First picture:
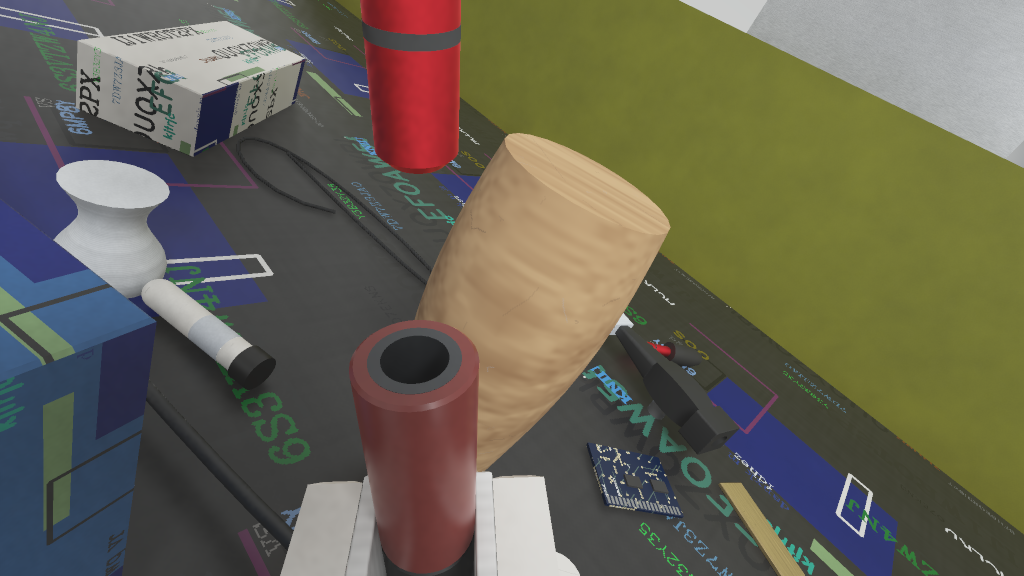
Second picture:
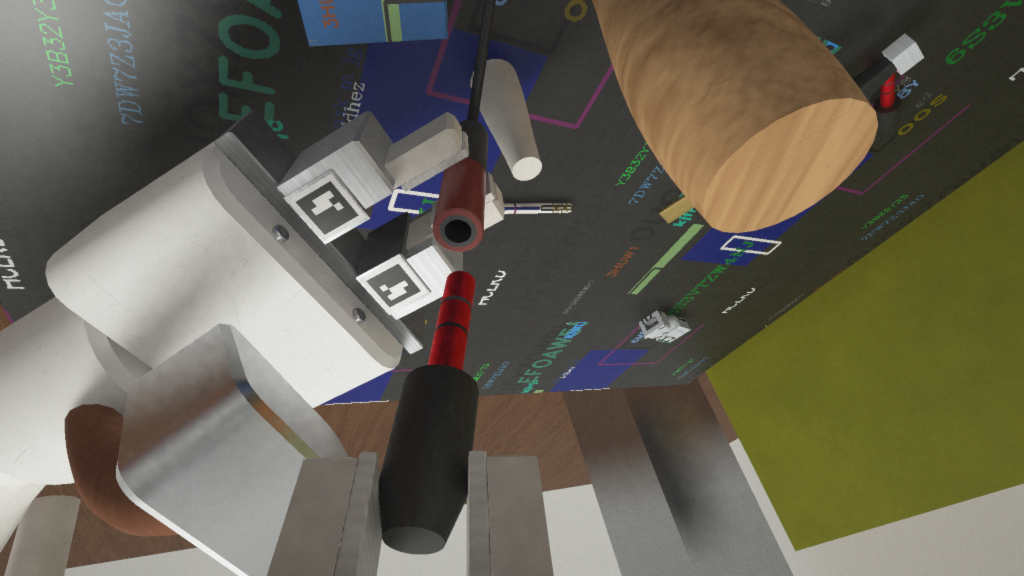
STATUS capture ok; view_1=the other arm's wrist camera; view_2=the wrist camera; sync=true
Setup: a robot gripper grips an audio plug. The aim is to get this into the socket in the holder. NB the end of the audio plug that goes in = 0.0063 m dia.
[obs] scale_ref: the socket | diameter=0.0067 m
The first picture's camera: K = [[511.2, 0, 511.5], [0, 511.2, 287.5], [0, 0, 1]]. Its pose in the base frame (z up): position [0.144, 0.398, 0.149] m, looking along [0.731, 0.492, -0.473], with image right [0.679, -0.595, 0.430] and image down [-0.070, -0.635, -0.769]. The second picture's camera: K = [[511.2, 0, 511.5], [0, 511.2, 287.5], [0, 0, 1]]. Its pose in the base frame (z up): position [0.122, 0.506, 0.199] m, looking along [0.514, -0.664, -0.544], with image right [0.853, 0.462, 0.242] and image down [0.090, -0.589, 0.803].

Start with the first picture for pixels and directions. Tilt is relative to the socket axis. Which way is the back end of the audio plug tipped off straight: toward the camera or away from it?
The back end is tipped toward the camera.
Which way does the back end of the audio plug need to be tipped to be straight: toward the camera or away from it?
The back end needs to be tipped away from the camera.
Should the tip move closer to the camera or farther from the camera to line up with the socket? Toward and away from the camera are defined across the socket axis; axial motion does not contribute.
Closer
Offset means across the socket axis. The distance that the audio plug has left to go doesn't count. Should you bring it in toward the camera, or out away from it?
In toward the camera
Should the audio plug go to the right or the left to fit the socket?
It should go to the left.
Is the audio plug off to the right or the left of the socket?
It's off to the right.
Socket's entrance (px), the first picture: [415, 358]
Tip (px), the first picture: [417, 160]
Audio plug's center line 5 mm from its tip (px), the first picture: [415, 96]
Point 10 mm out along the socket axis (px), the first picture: [408, 276]
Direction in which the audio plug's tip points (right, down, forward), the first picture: [-0.08, 0.75, 0.65]
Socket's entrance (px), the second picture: [458, 231]
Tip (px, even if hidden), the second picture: [461, 279]
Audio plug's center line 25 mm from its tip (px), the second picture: [445, 367]
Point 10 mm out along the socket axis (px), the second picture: [455, 253]
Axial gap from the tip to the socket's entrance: 20.0 mm
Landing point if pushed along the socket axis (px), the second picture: [466, 232]
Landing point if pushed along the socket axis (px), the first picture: [427, 347]
